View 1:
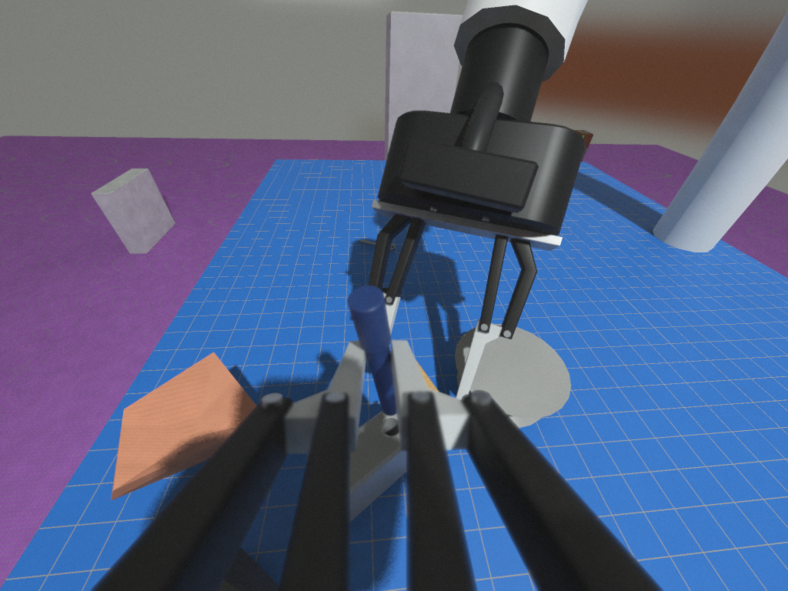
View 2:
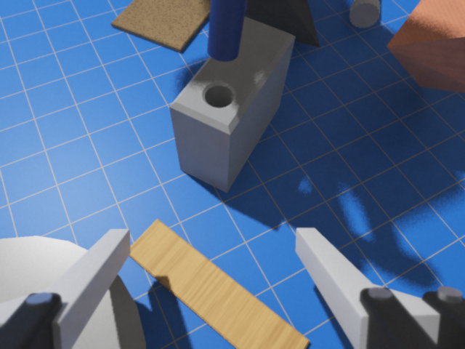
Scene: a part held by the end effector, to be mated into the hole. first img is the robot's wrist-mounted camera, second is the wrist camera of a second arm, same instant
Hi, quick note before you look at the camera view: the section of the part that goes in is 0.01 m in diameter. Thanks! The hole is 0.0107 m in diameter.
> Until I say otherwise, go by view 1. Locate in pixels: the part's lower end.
[390, 406]
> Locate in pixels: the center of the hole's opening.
[391, 425]
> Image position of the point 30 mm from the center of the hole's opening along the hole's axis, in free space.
[392, 398]
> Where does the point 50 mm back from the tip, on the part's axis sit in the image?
[378, 355]
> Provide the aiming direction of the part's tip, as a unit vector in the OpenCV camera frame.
[0.09, 0.69, 0.71]
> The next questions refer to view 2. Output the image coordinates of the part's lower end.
[222, 51]
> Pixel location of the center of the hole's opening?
[219, 94]
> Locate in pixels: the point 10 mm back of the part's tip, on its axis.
[226, 22]
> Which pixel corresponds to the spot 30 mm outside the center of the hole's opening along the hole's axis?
[219, 24]
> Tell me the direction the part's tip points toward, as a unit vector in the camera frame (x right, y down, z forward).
[-0.12, 0.58, 0.80]
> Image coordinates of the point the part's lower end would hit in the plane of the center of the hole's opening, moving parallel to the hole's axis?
[222, 95]
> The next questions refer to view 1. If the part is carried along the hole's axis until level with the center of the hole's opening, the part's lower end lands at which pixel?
[389, 424]
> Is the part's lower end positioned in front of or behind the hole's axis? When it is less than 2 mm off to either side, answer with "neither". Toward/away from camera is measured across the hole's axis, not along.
neither
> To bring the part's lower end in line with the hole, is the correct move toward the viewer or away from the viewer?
Toward
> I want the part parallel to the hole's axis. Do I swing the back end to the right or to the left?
Right
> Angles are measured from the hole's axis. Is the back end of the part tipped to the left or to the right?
left
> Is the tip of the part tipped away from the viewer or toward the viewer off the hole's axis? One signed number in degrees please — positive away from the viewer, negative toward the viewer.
5
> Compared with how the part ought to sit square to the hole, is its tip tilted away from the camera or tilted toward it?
Away from the camera
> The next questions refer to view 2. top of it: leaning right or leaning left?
right
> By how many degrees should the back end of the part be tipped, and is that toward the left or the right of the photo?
5°, toward the left.
